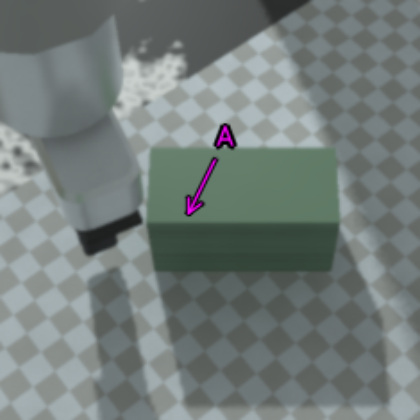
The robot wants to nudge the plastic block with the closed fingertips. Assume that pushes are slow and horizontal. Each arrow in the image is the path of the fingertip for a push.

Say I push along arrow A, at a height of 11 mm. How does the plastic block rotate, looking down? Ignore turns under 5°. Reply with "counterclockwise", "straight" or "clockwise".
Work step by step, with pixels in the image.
The push goes from (215, 159) to (188, 213).
In the image, it goes mostly down.
The center of mass is at (243, 211). Projected to the push's height, it's at (242, 224).
The push's line passes left of the center of mass.
Pushing down, left of the center of mass, turns it counterclockwise.
Answer: counterclockwise
